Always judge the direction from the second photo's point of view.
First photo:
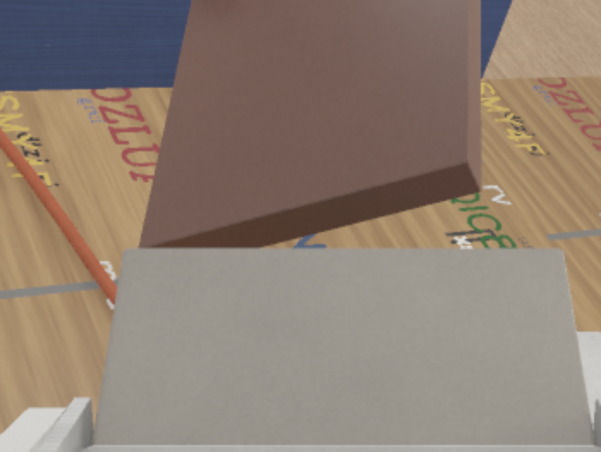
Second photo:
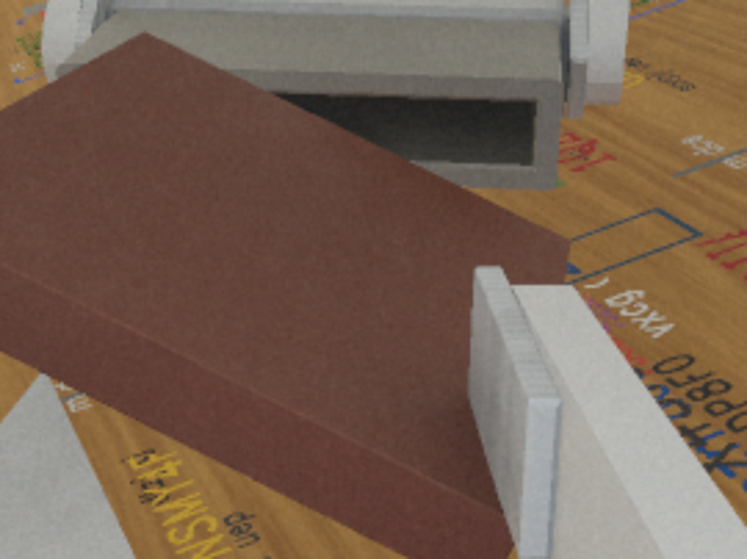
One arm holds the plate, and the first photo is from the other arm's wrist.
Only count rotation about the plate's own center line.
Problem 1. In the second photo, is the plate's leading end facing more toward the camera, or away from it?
Away
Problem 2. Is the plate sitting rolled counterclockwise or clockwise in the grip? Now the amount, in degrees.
Clockwise, 24 deg
